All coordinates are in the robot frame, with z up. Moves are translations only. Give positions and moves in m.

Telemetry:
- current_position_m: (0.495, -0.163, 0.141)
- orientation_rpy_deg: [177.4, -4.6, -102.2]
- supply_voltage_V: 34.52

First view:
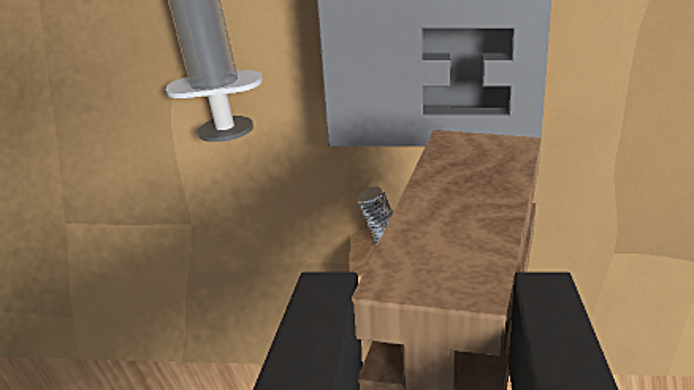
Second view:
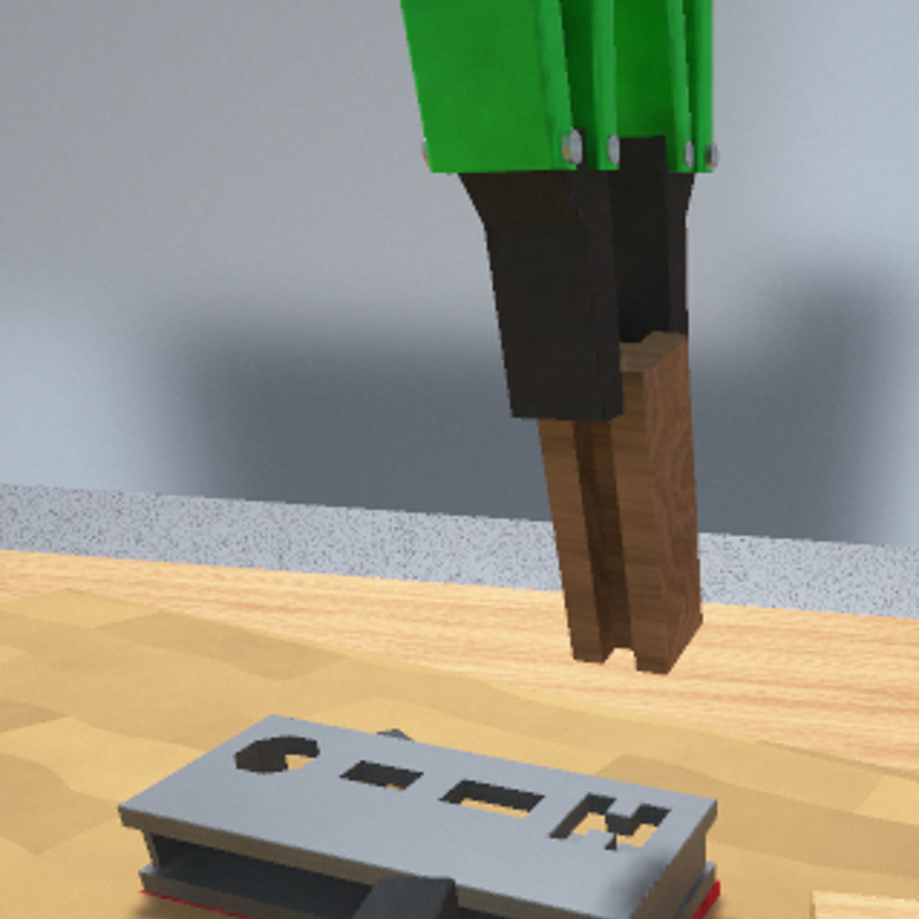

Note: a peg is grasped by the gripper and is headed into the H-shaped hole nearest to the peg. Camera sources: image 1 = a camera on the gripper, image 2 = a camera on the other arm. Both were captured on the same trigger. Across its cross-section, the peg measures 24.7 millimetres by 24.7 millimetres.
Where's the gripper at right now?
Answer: (0.495, -0.163, 0.141)
